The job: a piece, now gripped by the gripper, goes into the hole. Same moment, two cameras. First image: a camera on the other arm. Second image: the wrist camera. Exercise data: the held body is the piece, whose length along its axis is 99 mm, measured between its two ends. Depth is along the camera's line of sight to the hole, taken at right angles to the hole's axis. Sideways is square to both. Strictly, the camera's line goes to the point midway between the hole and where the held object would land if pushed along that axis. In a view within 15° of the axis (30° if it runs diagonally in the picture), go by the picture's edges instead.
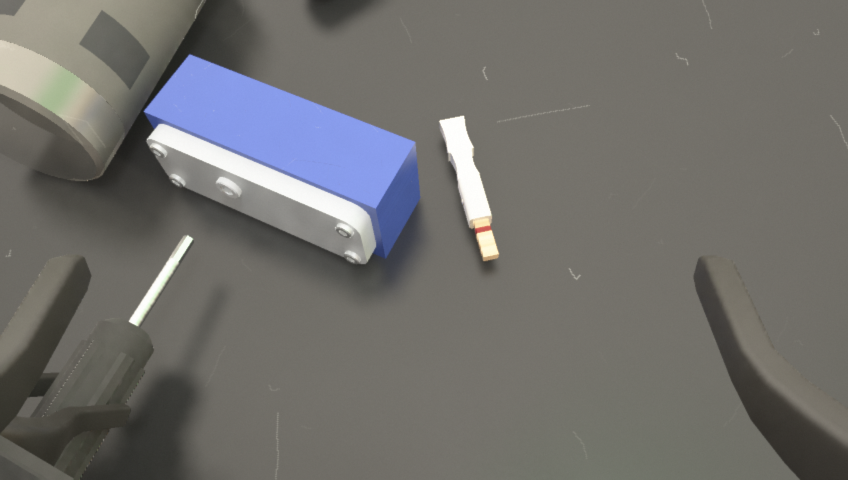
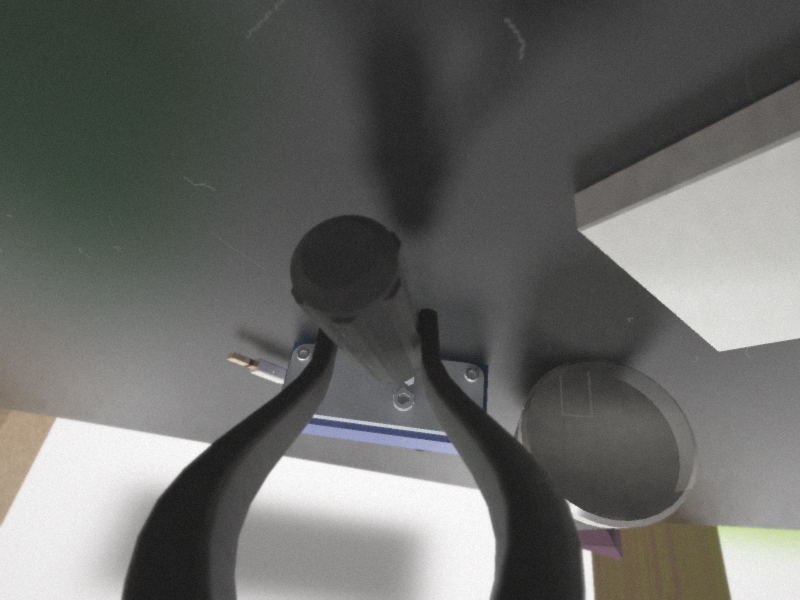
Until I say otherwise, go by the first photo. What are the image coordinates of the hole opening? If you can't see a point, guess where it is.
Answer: (226, 190)

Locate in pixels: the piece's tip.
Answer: (189, 238)

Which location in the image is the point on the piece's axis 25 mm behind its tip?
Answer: (150, 299)

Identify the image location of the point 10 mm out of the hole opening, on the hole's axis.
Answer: (210, 213)

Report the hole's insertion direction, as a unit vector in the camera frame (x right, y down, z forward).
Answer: [0.44, -0.80, 0.40]

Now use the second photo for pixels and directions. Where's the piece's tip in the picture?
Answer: (409, 380)

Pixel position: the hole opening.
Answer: (403, 398)

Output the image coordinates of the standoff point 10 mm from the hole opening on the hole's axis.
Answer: (403, 392)

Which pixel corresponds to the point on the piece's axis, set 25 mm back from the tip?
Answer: (400, 364)

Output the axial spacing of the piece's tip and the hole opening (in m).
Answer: 0.0207

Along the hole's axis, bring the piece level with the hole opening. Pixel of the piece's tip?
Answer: (409, 395)

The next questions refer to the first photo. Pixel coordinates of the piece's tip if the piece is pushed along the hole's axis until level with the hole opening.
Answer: (222, 191)

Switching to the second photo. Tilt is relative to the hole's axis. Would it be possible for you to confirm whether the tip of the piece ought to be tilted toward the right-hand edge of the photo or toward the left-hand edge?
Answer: It ought to be tilted toward the left-hand edge.

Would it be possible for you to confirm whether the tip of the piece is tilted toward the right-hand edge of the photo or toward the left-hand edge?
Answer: It is tilted toward the right-hand edge.

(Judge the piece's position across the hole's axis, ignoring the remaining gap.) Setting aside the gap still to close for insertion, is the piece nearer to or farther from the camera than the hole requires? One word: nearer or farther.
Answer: farther

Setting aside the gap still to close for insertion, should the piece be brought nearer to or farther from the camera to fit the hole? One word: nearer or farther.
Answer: nearer

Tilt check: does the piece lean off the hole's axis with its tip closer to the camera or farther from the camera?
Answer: farther
